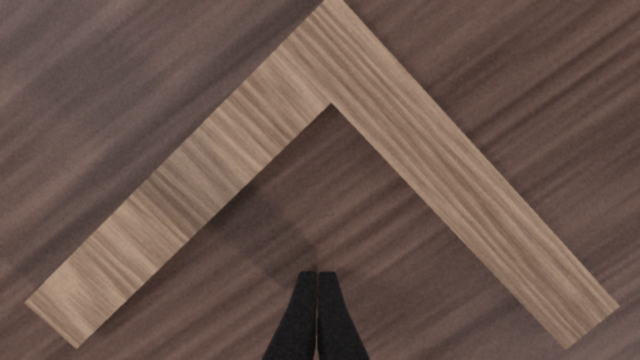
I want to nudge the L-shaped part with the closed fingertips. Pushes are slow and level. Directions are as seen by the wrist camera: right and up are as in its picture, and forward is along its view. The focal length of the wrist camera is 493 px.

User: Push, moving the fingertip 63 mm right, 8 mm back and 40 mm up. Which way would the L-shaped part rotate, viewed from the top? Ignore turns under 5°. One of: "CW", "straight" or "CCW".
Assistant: CCW

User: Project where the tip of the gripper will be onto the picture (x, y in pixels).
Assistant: (533, 159)

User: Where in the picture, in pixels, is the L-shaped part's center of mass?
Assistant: (324, 189)
